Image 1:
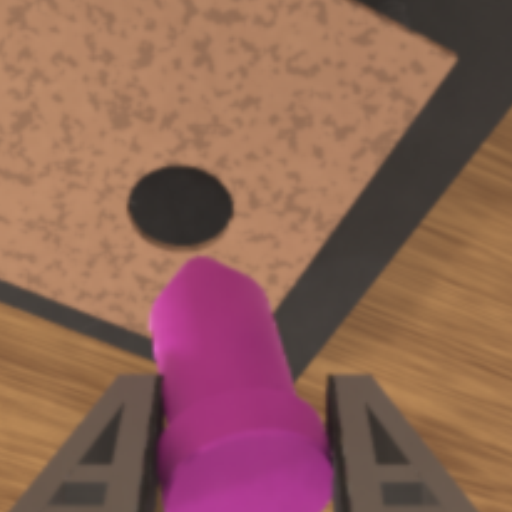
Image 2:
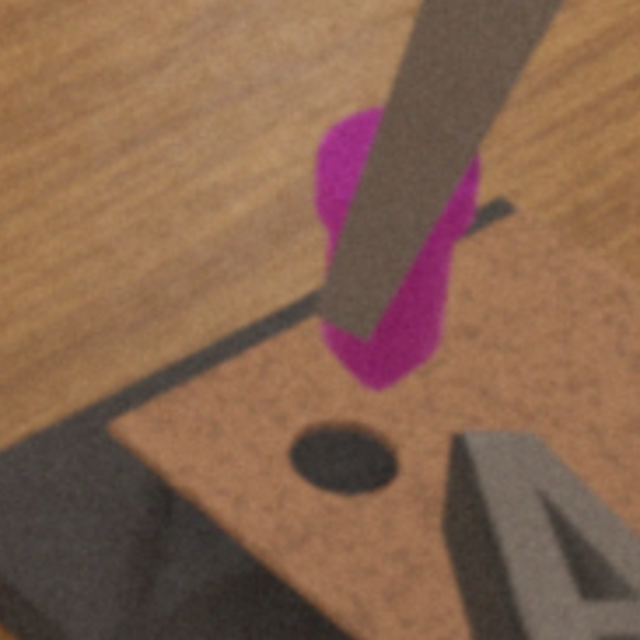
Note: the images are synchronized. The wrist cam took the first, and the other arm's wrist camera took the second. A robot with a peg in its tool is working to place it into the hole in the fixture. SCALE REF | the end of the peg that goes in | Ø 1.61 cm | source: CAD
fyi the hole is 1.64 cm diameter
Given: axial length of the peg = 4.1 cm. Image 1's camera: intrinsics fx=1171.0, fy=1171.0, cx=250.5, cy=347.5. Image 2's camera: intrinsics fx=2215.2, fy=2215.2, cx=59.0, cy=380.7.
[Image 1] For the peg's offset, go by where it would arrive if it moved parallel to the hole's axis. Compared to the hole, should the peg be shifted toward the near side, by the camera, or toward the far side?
Toward the far side, 3.7 mm.

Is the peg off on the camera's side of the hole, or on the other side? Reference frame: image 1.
the camera's side

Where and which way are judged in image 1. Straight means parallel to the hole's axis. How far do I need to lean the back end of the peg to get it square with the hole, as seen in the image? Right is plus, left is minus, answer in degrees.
-10°

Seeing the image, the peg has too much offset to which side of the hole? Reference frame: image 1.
The right

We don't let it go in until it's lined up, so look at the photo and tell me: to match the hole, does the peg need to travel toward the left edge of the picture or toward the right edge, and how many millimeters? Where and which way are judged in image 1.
Toward the left edge, 3.3 mm

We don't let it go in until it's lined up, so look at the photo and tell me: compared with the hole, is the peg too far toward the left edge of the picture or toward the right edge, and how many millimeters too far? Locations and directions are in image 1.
Toward the right edge, 3.3 mm
